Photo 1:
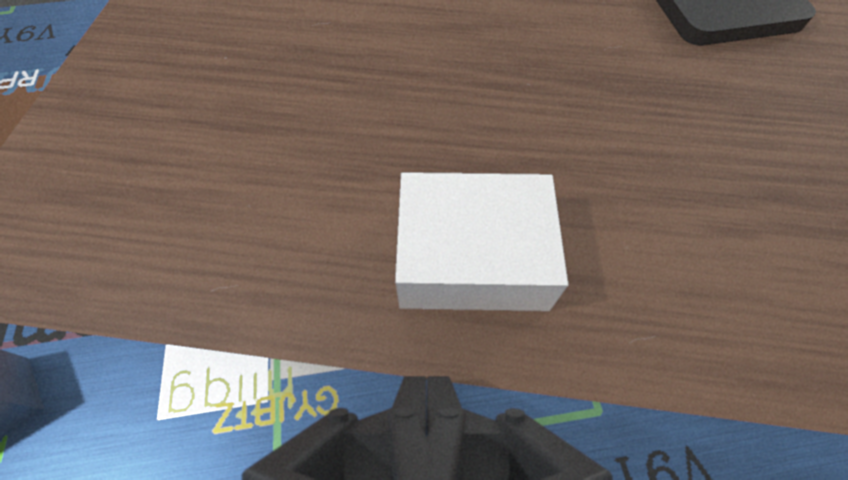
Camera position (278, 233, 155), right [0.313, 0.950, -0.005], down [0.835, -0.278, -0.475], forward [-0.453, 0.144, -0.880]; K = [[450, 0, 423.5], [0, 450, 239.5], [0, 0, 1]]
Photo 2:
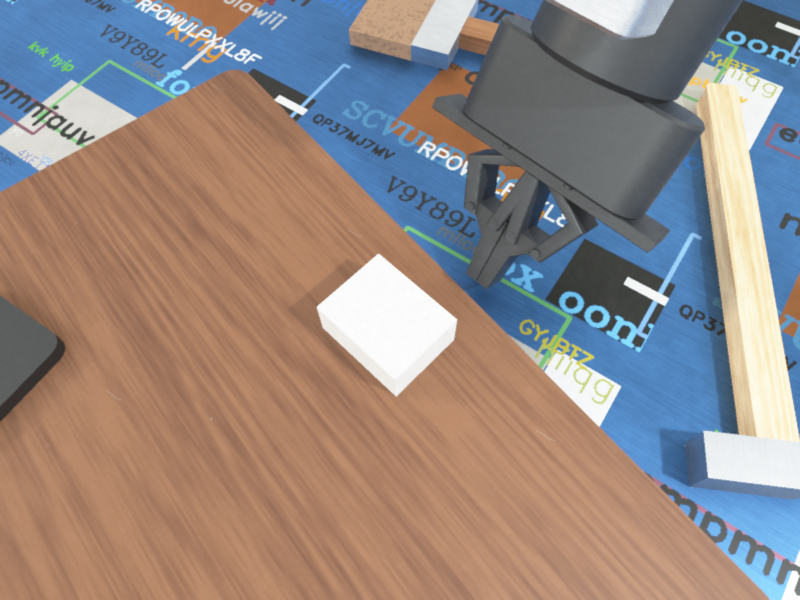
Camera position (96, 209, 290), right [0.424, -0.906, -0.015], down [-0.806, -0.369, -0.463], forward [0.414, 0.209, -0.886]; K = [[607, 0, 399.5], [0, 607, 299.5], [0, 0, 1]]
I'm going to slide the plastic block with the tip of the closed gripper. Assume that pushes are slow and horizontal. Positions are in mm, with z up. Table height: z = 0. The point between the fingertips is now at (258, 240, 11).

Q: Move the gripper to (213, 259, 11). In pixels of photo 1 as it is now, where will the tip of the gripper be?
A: (438, 258)

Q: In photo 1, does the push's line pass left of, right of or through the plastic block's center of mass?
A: Left of it

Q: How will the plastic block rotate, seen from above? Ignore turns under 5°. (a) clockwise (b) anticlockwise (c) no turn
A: a

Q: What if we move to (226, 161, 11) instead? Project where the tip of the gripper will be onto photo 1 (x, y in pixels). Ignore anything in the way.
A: (152, 384)
